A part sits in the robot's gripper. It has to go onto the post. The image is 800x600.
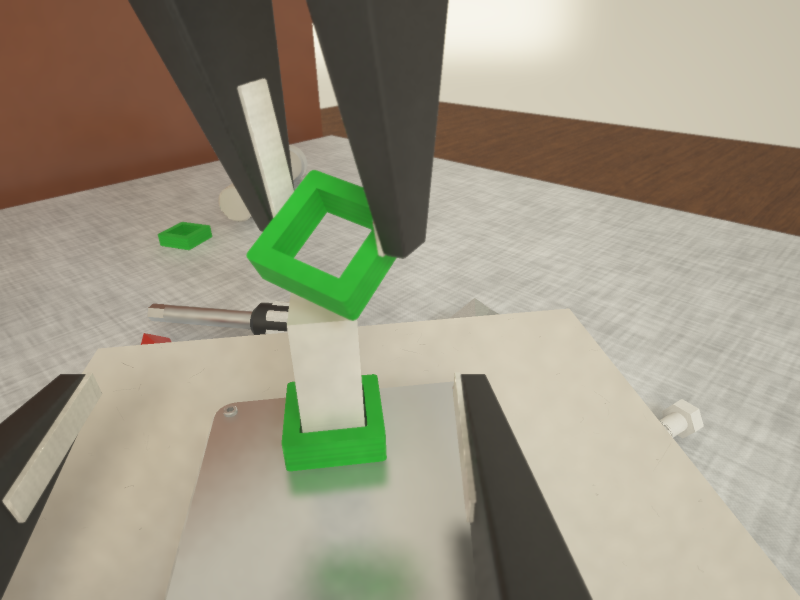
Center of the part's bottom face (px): (337, 253)
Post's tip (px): (322, 305)
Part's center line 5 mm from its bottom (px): (332, 241)
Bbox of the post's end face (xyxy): [286, 287, 357, 325]
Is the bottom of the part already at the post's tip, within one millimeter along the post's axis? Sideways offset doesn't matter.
No
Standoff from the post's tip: 15 mm
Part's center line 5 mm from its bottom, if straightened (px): (336, 233)
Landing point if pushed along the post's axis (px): (342, 308)
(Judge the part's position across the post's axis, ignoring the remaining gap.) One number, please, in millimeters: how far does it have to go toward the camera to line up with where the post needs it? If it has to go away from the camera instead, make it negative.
-3 mm
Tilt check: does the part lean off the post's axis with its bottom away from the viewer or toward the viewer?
Away
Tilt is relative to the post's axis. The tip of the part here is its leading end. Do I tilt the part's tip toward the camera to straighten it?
Yes.
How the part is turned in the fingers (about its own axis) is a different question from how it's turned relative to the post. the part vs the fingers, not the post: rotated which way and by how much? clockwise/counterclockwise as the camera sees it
clockwise, 4°
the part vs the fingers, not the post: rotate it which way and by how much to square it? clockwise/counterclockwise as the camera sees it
counterclockwise, 4°
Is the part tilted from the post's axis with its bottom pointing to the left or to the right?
Right
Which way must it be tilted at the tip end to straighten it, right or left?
left
